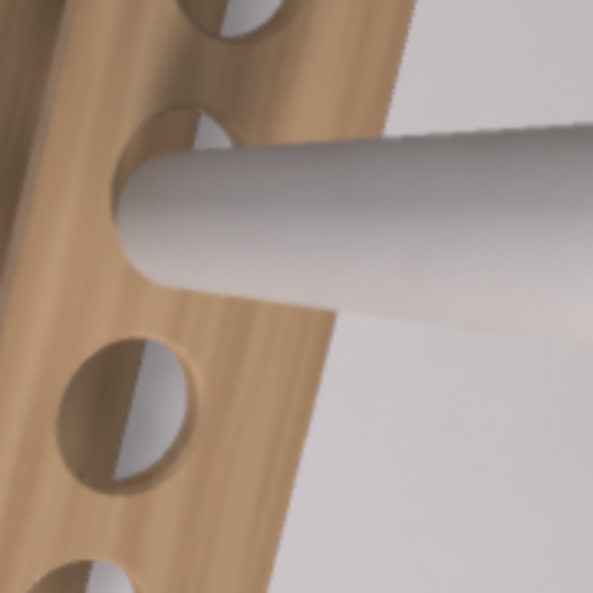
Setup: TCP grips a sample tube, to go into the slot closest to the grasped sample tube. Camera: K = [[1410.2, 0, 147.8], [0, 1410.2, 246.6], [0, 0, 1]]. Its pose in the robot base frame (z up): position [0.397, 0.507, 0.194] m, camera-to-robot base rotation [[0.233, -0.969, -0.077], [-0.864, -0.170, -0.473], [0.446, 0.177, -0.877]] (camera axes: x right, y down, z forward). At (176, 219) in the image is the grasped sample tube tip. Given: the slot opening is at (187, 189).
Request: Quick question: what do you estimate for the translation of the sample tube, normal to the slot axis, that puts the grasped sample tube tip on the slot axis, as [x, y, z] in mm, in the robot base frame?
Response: [3.6, -1.2, 0.0]
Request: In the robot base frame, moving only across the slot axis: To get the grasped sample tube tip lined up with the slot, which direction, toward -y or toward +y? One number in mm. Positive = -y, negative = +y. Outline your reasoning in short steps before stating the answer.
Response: Move toward the bottom of the picture ≈ -3.7 mm, along [-1.00, 0.09, 0.00]
Move away from the viewer ≈ 0.9 mm, along [-0.09, -1.00, 0.00]
y: -3.7 × 0.09 + 0.9 × -1.0 = -1.2 mm
So: 1.2
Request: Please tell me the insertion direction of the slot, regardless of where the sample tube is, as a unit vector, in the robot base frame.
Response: [0.00, 0.00, -1.00]
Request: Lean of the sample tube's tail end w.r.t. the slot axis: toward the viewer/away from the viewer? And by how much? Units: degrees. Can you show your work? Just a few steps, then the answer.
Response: Leading end at (176, 219)
50 mm back along its center line: (429, 228)
If it were straight, that would be at (450, 314)
The difference has a component of 42.1 px toward the viewer
At about 9.34 px/mm, that's 42.1 / 9.34 = 4.5 mm
Its tail end leans asin(4.5 / 50) = 5° that way, so its leading end points away from the viewer
So: Toward, 5 deg
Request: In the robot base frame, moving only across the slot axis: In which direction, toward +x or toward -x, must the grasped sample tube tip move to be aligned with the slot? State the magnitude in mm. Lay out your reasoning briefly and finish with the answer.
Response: Move toward the bottom of the picture ≈ -3.7 mm, along [-1.00, 0.09, 0.00]
Move away from the viewer ≈ 0.9 mm, along [-0.09, -1.00, 0.00]
x: -3.7 × -1.0 + 0.9 × -0.09 = 3.6 mm
So: +x, 3.6 mm
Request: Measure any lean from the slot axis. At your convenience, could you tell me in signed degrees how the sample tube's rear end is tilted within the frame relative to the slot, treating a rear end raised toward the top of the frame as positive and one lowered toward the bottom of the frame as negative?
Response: +7°
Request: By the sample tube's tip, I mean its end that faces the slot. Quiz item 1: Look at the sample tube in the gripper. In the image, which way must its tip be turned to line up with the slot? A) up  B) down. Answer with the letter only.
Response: A
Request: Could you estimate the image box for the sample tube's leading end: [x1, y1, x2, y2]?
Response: [119, 158, 230, 280]
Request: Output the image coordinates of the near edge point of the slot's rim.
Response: (120, 167)
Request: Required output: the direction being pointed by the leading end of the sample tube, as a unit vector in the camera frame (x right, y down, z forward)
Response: [-0.40, -0.03, 0.91]
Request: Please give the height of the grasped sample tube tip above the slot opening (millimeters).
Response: 1.2 mm
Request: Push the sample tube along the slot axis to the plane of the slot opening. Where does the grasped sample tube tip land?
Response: (171, 217)
